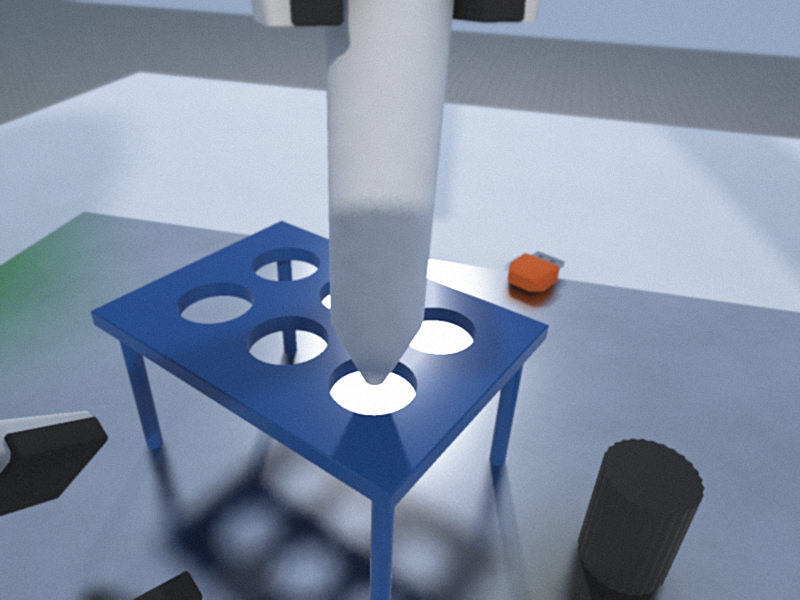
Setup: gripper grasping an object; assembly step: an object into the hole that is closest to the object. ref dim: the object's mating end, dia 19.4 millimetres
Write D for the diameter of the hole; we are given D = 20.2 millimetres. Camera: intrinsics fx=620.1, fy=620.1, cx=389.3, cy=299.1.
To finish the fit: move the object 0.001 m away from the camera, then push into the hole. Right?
No. Swing the object's top 3° away from the camera, pivoting on its bottom. Then make that move, and push it straight in.
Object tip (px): [374, 378]
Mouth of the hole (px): [373, 383]
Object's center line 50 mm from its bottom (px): [382, 172]
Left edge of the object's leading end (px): [363, 378]
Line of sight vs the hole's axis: 49°
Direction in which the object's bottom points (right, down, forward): [-0.04, 0.81, 0.59]
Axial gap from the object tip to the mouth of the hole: 0.002 m
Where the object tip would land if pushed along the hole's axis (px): [374, 385]
